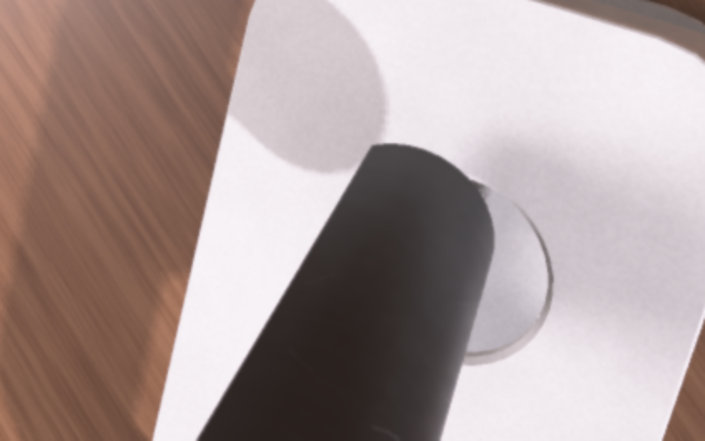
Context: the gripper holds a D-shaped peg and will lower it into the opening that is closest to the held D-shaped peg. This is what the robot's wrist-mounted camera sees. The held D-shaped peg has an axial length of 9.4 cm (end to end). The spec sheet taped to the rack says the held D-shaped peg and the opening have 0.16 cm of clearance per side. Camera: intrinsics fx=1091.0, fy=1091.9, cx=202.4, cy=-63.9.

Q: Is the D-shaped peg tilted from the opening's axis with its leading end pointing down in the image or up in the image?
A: up
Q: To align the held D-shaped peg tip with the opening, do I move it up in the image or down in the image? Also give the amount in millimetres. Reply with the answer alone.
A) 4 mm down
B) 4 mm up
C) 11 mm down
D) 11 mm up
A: C
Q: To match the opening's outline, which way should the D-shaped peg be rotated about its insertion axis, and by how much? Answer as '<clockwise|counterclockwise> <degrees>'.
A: counterclockwise 2.0
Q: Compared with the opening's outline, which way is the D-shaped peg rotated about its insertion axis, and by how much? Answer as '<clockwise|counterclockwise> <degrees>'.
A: clockwise 2.0
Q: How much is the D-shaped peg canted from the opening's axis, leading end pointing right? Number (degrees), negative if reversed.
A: -3.5
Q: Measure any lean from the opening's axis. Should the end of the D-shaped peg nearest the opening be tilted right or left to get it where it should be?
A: right
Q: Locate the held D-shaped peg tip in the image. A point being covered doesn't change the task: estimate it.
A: (402, 227)
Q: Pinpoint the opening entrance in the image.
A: (448, 268)
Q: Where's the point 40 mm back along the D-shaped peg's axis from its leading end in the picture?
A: (328, 388)
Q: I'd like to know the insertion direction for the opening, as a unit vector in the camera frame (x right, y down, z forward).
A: [0.44, -0.11, 0.89]
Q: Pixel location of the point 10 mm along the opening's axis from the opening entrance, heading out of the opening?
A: (433, 293)
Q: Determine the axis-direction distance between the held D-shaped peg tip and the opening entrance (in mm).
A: 13 mm
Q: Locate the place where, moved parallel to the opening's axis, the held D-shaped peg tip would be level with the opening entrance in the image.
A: (424, 199)
